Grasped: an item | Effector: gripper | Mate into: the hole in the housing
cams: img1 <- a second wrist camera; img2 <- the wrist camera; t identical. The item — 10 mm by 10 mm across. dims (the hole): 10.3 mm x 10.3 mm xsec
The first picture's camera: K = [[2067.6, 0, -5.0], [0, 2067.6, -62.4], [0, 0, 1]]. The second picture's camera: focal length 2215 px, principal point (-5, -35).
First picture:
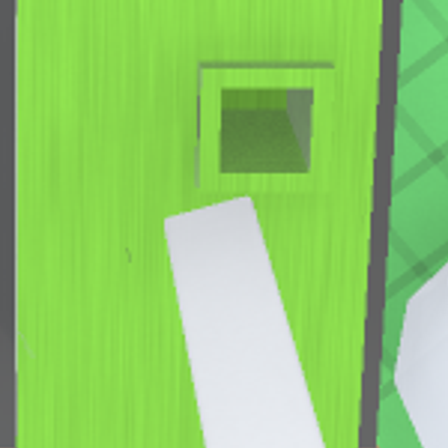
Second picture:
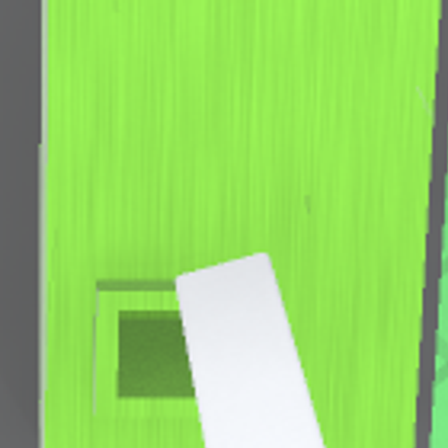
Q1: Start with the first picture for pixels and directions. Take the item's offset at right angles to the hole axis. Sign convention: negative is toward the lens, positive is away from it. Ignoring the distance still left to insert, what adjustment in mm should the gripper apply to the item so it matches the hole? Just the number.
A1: -8
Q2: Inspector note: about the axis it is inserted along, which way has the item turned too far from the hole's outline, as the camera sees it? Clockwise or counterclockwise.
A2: counterclockwise
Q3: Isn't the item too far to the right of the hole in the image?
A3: No
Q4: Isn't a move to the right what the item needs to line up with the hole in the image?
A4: Yes
